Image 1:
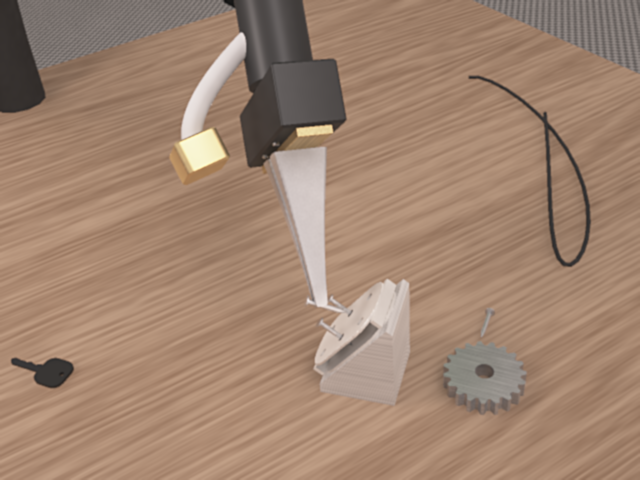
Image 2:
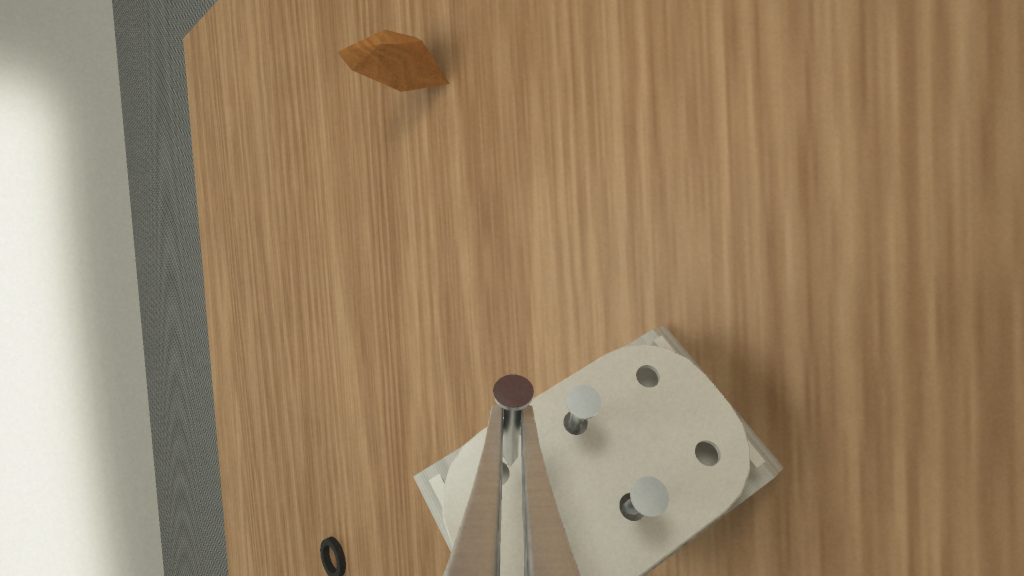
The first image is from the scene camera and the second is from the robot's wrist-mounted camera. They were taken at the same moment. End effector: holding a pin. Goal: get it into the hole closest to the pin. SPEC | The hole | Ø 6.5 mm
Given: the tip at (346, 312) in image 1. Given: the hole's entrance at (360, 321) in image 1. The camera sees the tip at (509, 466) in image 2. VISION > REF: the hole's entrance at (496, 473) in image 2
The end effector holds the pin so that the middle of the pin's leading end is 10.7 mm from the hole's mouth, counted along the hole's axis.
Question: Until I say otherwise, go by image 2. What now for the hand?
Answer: Tilt the pin's back end 2° left and 19° down in the image, pivoting on its tip. Move the pin 3.4 mm left. Then push it straight in.
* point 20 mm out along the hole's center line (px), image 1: (336, 304)
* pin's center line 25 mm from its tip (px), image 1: (311, 302)
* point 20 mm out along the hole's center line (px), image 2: (493, 457)
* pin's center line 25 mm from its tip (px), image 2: (512, 403)
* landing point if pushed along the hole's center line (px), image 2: (510, 473)
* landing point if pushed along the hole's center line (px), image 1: (358, 321)

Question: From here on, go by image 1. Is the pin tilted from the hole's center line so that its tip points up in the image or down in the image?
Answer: up

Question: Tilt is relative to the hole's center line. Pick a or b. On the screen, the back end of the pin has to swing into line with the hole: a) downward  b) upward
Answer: b
